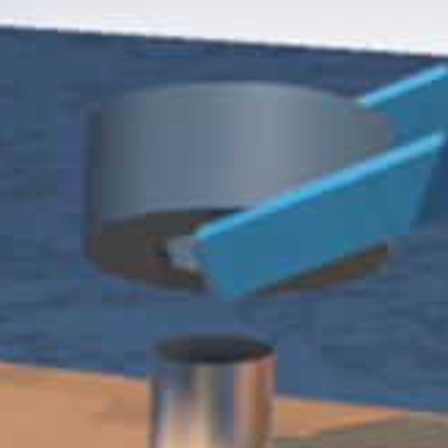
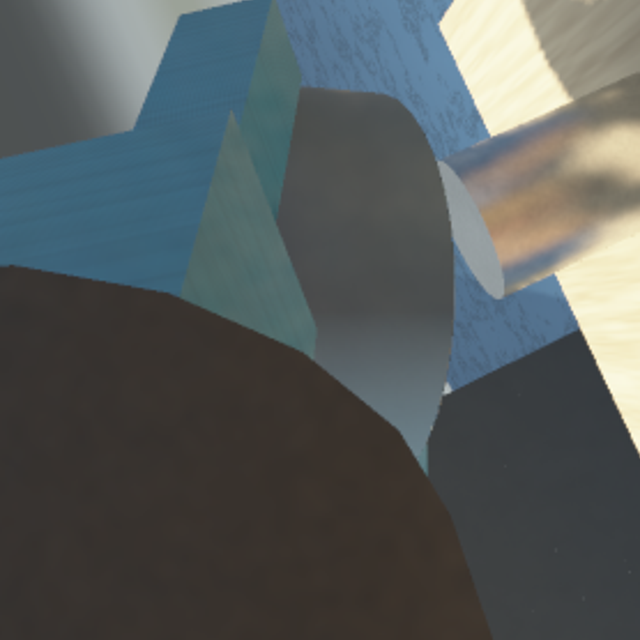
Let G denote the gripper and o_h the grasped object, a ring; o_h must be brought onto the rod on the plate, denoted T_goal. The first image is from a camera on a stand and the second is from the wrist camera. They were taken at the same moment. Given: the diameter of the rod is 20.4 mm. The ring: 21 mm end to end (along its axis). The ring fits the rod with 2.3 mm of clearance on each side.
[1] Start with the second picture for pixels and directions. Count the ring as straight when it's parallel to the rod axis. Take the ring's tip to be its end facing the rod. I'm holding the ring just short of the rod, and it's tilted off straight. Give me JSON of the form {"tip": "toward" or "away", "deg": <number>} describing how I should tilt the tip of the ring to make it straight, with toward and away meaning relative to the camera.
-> {"tip": "toward", "deg": 18}
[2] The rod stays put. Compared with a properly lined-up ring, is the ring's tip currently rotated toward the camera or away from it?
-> The tip is rotated 18° away from the camera.
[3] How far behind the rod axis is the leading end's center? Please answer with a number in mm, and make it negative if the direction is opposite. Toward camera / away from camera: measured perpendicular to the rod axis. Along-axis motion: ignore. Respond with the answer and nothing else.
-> -3.0
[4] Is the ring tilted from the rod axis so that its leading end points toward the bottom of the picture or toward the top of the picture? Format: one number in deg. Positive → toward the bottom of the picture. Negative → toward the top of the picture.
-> 23
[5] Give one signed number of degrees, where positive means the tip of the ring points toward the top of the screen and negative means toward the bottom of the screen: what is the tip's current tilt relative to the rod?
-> -23
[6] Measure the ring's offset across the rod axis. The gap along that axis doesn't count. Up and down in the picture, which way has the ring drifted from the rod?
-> Down
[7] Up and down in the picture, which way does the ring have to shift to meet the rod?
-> Up
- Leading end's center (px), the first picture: (233, 253)
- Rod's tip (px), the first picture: (211, 349)
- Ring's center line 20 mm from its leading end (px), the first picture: (236, 138)
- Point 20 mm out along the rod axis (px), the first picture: (213, 232)
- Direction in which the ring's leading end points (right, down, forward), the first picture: [-0.08, 0.97, -0.25]
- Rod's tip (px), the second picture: (467, 230)
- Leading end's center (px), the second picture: (365, 289)
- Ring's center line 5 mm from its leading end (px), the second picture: (328, 289)
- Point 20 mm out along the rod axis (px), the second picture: (332, 292)
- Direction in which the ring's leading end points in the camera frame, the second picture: [0.90, 0.05, 0.42]
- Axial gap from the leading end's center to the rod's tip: 16.4 mm
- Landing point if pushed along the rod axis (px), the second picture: (477, 237)
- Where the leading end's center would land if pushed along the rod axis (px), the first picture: (231, 349)
